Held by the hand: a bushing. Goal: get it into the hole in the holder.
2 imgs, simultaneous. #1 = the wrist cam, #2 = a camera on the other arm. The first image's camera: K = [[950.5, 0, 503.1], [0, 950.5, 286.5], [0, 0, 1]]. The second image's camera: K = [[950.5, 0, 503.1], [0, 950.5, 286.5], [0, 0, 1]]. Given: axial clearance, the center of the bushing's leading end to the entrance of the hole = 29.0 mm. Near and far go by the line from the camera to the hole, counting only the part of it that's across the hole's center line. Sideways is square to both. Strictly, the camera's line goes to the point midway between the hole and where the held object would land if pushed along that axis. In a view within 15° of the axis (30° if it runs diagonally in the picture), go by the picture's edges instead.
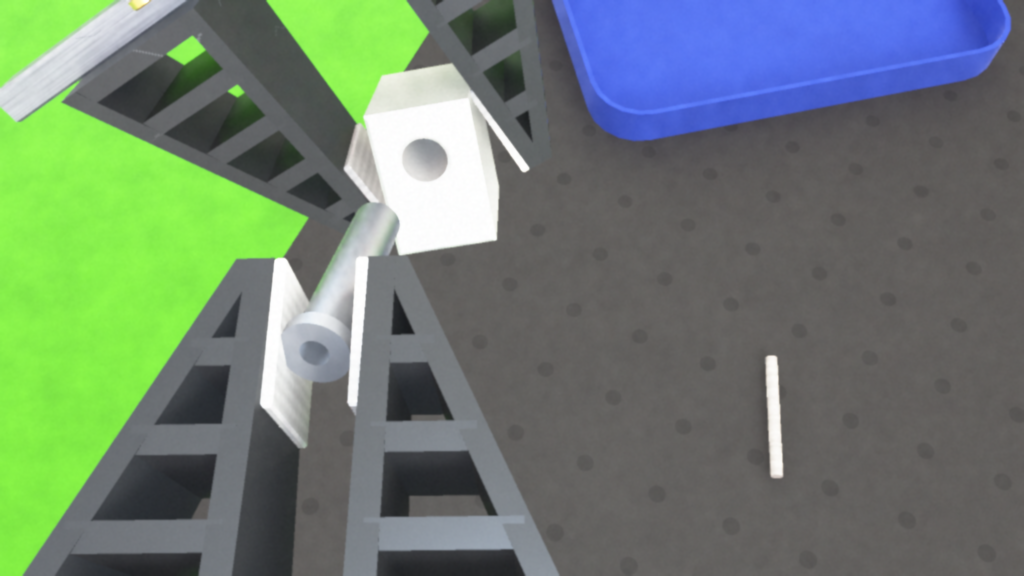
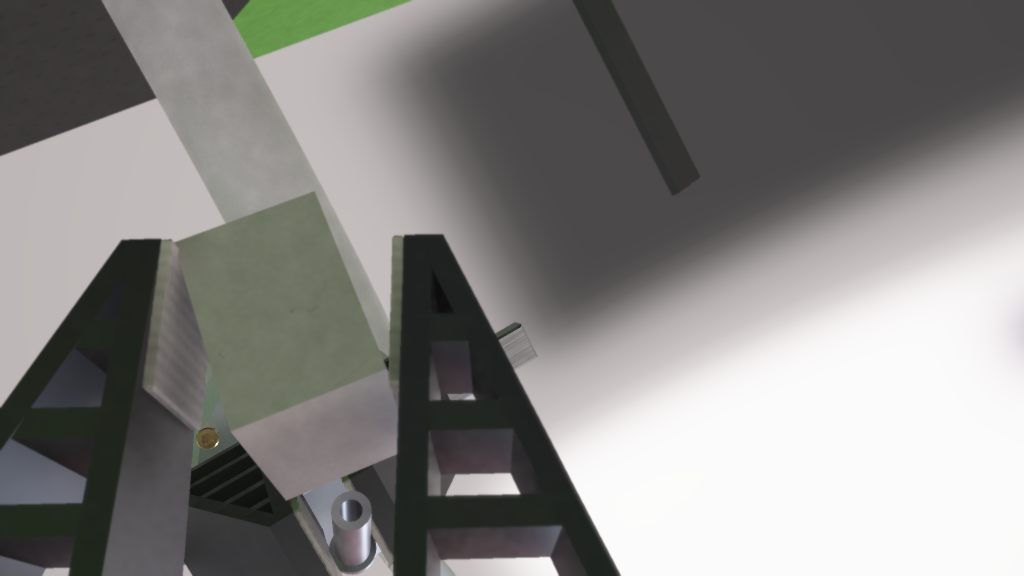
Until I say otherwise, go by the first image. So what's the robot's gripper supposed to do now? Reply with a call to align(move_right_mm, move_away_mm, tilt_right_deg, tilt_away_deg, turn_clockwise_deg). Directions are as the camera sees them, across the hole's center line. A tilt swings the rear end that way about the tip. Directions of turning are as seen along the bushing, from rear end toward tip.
align(4.2, 1.2, 5, -9, 0)
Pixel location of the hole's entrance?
[424, 161]
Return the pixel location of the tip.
[377, 222]
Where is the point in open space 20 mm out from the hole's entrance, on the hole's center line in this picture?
[412, 211]
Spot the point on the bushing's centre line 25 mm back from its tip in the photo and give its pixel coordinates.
[323, 335]
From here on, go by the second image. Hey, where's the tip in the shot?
[351, 510]
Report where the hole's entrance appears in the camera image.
[326, 415]
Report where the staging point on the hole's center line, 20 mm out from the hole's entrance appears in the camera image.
[354, 466]
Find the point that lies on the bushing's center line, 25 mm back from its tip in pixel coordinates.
[352, 547]
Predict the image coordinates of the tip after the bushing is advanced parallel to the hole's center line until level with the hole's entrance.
[310, 445]
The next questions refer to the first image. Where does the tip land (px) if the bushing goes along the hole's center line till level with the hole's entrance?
[401, 148]
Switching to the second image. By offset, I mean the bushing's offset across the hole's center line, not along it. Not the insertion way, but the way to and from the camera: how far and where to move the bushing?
2.4 mm farther from the camera
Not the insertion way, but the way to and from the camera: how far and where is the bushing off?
2.4 mm too close to the camera
